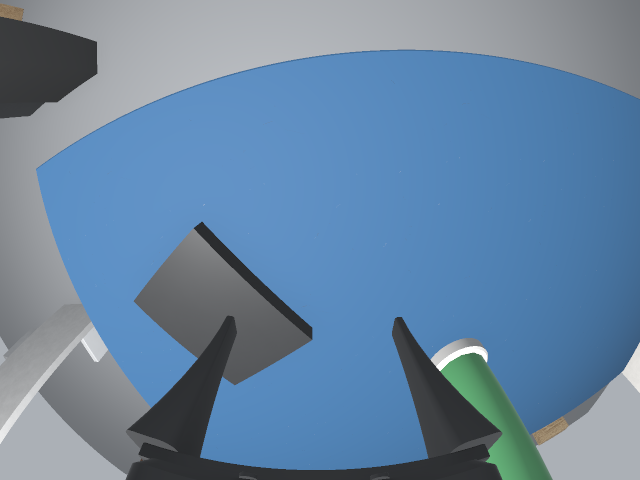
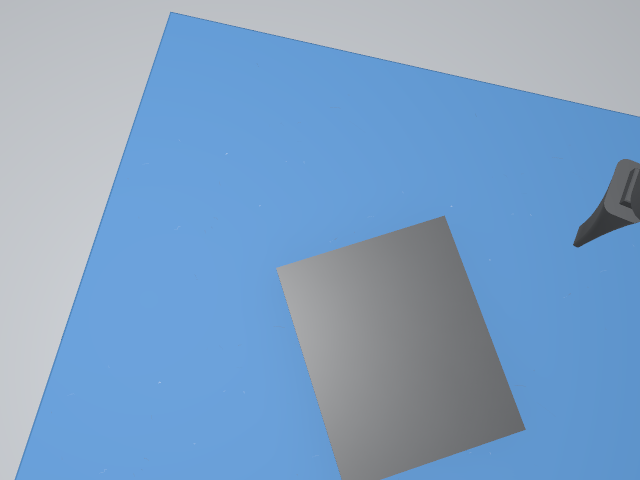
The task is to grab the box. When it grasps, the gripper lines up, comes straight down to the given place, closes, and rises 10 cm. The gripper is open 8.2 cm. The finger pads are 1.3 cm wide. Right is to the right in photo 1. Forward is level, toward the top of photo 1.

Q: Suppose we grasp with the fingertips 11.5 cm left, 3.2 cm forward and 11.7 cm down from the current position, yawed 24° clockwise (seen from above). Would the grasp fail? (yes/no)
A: yes
